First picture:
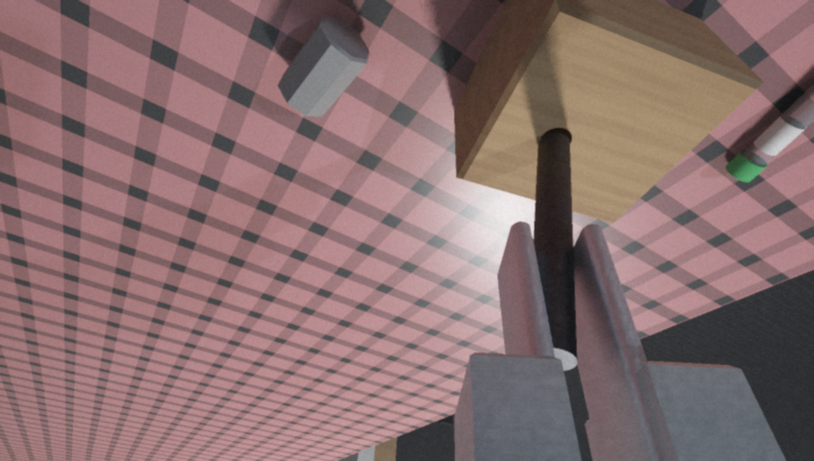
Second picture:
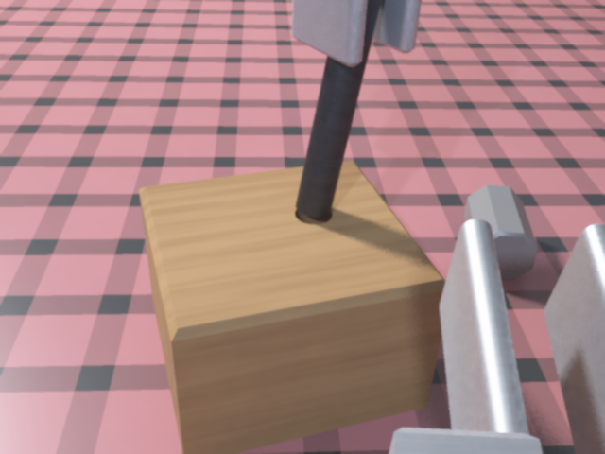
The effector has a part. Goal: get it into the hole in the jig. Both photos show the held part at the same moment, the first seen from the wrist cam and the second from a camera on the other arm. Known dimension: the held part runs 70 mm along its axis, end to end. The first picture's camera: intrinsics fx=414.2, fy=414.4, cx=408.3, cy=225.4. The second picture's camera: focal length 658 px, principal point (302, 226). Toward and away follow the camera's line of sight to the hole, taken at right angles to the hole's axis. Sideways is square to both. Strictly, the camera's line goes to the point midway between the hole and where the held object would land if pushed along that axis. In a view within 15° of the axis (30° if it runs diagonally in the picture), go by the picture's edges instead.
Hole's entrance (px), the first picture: (555, 140)
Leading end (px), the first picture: (553, 145)
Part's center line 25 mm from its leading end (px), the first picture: (553, 201)
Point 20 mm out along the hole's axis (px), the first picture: (568, 186)
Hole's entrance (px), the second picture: (313, 214)
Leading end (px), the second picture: (313, 208)
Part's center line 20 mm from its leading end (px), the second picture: (329, 136)
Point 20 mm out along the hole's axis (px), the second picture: (317, 144)
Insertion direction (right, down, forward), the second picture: [-0.03, 0.82, 0.57]
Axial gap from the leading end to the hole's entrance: 1.0 mm
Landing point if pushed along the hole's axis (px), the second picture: (312, 211)
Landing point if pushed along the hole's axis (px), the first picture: (553, 143)
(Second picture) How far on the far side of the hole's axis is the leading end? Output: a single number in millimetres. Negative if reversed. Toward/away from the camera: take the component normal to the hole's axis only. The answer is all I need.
+1.0
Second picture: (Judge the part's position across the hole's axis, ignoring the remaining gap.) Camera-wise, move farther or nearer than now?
Nearer
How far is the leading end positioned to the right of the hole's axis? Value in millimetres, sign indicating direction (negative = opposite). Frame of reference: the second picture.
-0.2
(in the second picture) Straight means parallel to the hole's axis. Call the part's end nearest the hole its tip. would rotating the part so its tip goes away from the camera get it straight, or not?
yes
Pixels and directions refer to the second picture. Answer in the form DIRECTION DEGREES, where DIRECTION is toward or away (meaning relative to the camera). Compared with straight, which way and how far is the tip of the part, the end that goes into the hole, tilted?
toward 6
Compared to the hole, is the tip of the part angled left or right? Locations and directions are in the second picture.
Left.
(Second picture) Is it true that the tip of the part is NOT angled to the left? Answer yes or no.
no
